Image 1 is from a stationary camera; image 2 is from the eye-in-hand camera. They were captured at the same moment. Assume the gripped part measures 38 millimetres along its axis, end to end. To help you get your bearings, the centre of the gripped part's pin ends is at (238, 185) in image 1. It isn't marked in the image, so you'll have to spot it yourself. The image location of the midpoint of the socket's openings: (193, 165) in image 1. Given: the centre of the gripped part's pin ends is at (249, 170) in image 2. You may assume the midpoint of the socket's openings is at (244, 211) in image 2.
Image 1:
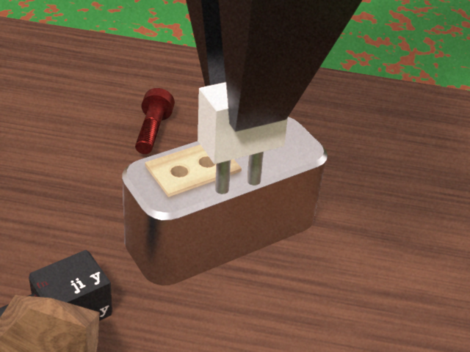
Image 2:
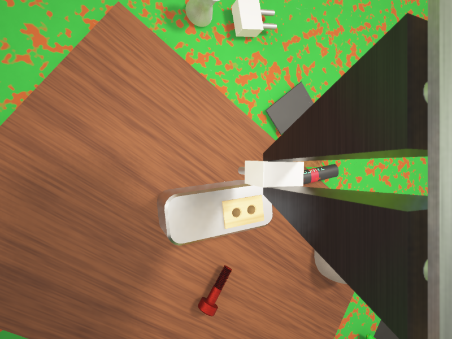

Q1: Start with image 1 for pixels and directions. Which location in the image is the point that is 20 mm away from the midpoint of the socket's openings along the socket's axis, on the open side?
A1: (195, 123)
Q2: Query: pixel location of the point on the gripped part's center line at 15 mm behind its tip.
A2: (240, 150)
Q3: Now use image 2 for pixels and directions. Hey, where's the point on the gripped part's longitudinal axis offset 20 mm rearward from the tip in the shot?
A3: (265, 172)
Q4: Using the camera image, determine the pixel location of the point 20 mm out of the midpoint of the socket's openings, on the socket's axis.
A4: (258, 216)
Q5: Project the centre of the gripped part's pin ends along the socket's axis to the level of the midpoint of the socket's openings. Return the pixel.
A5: (239, 170)
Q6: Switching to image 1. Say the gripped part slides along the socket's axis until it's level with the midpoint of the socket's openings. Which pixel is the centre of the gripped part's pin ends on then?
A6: (234, 214)
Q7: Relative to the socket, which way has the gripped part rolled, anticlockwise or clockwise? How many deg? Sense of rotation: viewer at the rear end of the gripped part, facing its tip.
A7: 6° clockwise
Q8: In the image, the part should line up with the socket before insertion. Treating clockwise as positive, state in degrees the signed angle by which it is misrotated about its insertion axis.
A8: +6°
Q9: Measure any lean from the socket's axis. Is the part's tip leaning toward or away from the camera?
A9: It's leaning toward the camera.
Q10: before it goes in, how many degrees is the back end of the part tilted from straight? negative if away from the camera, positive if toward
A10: -2°
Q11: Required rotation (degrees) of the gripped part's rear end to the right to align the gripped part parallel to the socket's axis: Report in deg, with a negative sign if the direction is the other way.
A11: 1
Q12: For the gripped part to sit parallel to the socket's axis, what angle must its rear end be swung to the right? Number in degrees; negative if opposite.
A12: 1
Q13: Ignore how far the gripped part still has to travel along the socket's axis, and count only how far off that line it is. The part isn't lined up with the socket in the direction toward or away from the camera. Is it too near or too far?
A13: Too near
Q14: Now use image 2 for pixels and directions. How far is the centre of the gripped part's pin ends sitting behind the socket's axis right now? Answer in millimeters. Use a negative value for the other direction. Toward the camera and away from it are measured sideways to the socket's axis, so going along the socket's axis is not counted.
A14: -9.0
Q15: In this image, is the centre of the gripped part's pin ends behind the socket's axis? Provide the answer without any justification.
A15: no
